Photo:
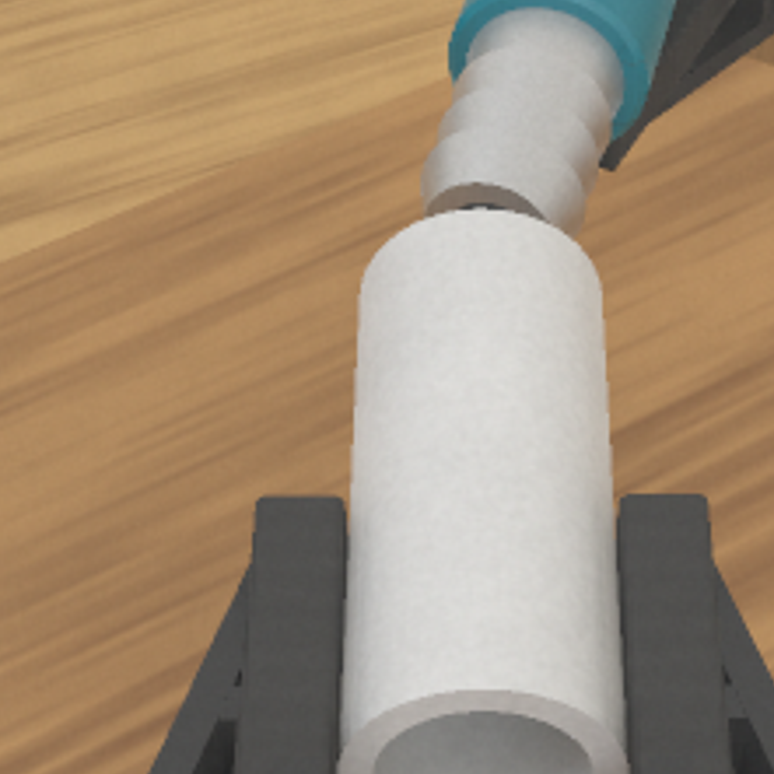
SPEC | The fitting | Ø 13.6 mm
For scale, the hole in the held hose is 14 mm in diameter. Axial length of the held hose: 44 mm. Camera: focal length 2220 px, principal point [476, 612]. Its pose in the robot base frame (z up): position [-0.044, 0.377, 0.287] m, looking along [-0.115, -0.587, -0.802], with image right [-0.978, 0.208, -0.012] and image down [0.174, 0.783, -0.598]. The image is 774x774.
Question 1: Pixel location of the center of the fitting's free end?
[488, 236]
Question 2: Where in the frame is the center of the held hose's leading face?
[480, 300]
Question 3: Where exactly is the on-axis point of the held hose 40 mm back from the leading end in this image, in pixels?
[482, 725]
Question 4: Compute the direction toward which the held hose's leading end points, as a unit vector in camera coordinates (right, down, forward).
[0.00, -0.77, 0.63]
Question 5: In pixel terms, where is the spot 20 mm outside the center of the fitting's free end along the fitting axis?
[425, 414]
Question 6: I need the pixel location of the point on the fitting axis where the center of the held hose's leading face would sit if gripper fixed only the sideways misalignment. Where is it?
[463, 307]
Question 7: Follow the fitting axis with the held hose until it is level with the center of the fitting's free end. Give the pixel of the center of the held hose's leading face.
[505, 229]
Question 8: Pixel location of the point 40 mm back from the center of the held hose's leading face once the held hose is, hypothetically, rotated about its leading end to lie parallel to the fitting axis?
[336, 712]
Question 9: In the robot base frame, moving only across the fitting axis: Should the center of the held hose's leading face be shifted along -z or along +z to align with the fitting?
-z
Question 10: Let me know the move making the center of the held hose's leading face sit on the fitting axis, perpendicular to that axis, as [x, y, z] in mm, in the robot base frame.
[1.3, -0.5, -1.0]
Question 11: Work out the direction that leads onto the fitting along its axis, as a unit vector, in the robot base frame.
[-0.43, -0.90, -0.05]
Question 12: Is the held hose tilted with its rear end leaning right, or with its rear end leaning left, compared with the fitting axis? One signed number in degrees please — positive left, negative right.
-13
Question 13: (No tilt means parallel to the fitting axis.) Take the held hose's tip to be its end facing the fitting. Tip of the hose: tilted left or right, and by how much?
Left by 13°
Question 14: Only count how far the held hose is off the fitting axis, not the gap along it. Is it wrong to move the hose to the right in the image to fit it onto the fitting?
Yes
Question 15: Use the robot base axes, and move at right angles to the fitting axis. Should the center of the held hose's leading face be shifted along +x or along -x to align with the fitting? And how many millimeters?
+x, 1 mm
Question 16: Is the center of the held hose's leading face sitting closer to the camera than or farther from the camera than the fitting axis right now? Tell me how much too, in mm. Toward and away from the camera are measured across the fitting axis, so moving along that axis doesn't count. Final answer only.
closer, 1 mm
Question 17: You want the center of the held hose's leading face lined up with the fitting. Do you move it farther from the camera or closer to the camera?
farther
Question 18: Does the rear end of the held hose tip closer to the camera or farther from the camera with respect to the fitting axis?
closer
